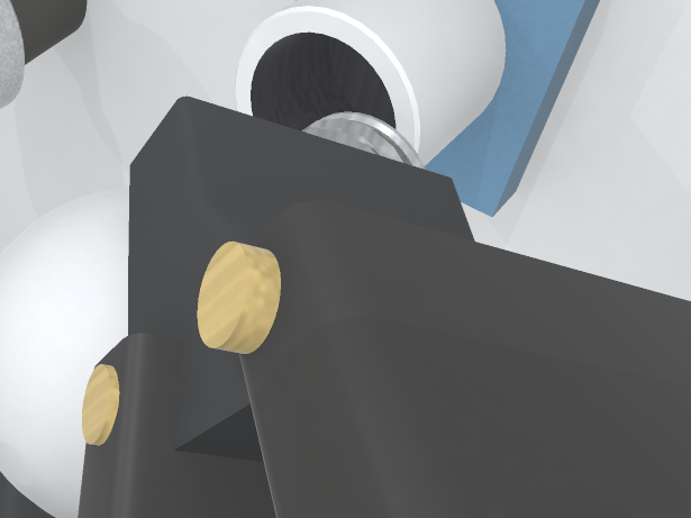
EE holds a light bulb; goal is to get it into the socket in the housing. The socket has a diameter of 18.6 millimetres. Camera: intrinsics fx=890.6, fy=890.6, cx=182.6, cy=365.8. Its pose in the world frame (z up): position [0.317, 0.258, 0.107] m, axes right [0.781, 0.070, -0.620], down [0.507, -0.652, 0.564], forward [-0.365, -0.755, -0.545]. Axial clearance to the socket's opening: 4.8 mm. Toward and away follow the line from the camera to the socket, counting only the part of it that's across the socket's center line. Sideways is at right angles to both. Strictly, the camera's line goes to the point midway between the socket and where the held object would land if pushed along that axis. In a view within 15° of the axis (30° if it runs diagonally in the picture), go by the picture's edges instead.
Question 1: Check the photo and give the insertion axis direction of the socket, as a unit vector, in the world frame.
[0.00, 0.00, -1.00]
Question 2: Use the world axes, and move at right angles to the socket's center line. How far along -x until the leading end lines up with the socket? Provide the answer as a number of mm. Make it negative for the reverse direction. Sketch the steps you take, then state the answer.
Move down in the image ≈ -8.5 mm, along [0.86, -0.51, 0.00]
Move farther from the camera ≈ 2.9 mm, along [-0.51, -0.86, 0.00]
x: -8.5 × 0.86 + 2.9 × -0.51 = -8.8 mm
Answer: 8.8
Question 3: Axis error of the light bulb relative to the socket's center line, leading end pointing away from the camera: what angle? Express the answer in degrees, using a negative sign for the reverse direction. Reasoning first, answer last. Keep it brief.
If it were straight, the light bulb would be seen about 41° from end-on
It's seen about 40° from end-on
Its tail end leans 41 - 40 = 1° closer to the camera, so its leading end points farther from the camera
Answer: 1
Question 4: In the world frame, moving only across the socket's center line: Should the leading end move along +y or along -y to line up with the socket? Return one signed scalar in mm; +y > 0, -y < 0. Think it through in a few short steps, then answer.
Move down in the image ≈ -8.5 mm, along [0.86, -0.51, 0.00]
Move farther from the camera ≈ 2.9 mm, along [-0.51, -0.86, 0.00]
y: -8.5 × -0.51 + 2.9 × -0.86 = 1.8 mm
Answer: 1.8
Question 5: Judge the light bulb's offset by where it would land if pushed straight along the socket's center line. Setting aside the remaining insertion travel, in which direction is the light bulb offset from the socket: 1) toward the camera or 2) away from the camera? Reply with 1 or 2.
1
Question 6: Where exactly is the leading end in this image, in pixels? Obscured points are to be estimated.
(361, 185)
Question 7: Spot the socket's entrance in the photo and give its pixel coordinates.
(319, 117)
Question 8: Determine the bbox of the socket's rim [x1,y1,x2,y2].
[250, 32, 395, 193]
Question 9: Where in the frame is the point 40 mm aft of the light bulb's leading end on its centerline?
(101, 394)
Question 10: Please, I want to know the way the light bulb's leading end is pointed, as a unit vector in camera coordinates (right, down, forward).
[0.63, -0.53, 0.57]
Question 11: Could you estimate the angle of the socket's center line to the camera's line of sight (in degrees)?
41°
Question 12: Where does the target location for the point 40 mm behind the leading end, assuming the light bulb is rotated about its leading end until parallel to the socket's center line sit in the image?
(107, 410)
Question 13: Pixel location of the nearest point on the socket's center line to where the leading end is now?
(295, 135)
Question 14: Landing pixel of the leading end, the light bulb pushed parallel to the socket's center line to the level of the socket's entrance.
(384, 165)
